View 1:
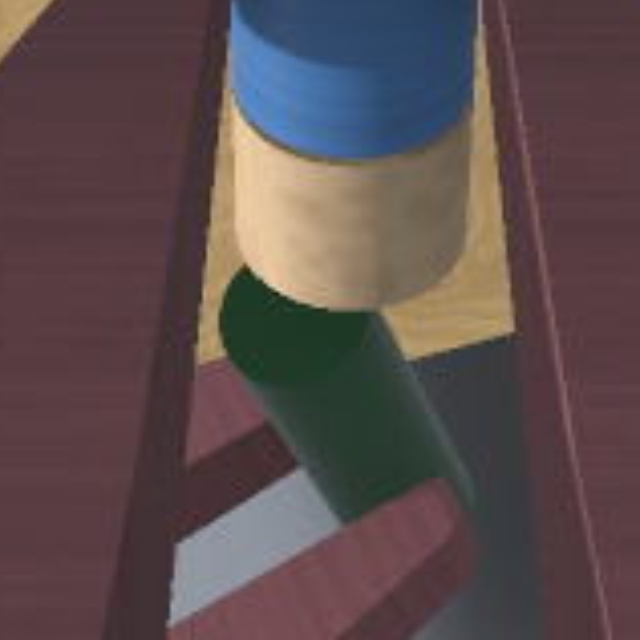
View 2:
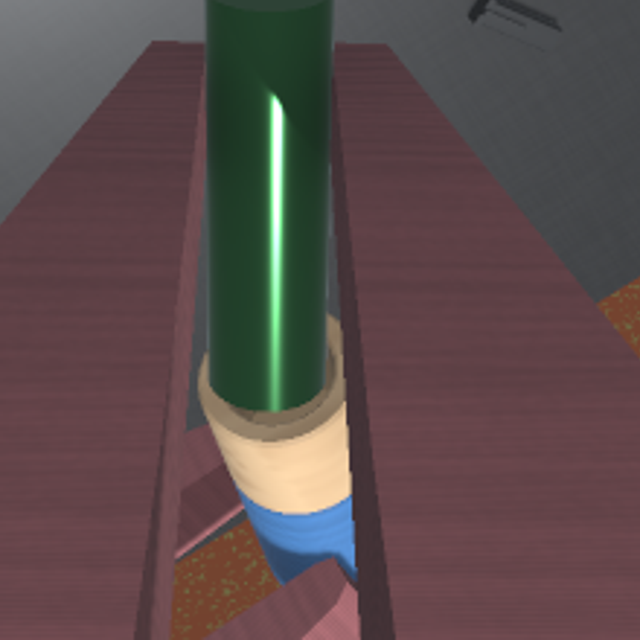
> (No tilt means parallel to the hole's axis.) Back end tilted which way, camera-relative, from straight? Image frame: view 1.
Away from the camera.
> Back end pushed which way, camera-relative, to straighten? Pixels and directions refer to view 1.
Toward the camera.
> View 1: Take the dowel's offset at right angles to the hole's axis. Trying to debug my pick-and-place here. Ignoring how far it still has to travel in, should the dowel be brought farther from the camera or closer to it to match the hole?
Farther
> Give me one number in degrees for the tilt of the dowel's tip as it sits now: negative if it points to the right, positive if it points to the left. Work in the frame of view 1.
+14°
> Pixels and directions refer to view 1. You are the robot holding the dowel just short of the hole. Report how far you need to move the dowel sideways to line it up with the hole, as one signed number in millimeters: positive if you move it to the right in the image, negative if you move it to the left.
+4.1 mm
